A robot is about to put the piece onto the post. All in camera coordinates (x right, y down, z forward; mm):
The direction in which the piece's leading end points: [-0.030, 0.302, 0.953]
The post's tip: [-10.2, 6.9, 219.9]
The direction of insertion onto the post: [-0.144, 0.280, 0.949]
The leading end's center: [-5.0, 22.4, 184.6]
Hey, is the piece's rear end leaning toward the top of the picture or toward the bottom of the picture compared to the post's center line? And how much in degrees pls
Up, 1 degree

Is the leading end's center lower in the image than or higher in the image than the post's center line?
Lower

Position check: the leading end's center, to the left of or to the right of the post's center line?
Right

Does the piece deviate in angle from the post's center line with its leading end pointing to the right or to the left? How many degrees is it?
Right, 7 degrees
